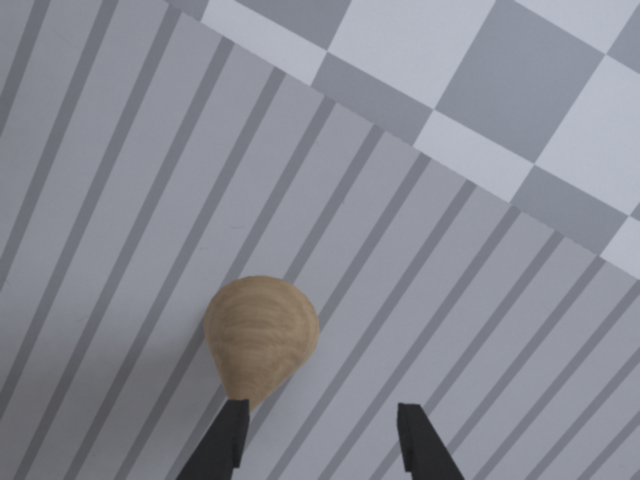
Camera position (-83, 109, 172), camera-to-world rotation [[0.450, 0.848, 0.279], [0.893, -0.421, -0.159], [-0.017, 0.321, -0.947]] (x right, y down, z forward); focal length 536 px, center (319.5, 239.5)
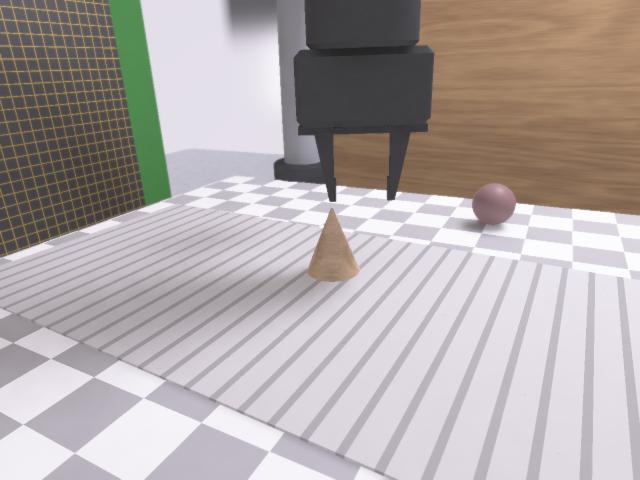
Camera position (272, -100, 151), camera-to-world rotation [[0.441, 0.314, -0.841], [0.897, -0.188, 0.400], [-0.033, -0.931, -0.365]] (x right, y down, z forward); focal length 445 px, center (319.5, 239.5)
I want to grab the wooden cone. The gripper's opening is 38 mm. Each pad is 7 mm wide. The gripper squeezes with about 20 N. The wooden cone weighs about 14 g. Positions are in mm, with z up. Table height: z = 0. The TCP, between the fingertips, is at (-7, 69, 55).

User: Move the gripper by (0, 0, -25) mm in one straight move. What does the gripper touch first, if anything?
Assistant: The wooden cone
